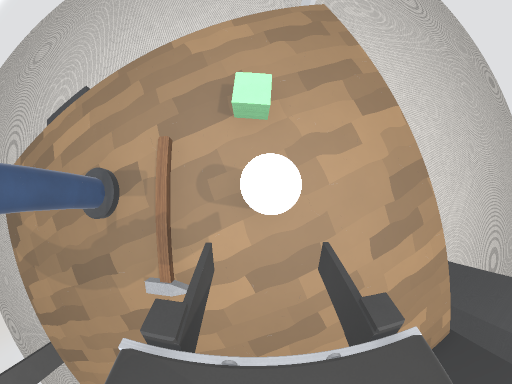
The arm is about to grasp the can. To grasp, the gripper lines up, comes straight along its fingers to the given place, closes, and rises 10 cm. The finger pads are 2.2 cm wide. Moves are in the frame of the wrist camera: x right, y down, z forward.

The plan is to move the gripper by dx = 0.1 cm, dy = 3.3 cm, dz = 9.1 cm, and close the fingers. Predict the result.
The fingers miss it, and close on air.

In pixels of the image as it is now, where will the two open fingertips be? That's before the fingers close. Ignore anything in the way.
[232, 260] and [295, 260]

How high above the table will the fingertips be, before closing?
8.8 cm

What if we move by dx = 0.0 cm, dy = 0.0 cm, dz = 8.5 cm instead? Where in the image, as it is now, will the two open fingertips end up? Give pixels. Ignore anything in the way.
[229, 232] and [296, 232]

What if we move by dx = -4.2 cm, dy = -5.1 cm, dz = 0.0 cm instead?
[151, 177] and [255, 177]

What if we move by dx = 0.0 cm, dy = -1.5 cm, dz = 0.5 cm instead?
[213, 232] and [319, 232]

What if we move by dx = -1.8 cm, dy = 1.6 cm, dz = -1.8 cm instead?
[179, 288] and [297, 291]

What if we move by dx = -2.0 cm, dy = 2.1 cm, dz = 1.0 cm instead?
[190, 278] and [286, 280]

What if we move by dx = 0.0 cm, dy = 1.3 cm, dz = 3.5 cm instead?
[222, 258] and [306, 258]

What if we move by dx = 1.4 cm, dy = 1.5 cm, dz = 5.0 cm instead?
[241, 256] and [318, 254]

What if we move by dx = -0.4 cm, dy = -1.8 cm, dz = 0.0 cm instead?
[205, 228] and [315, 229]
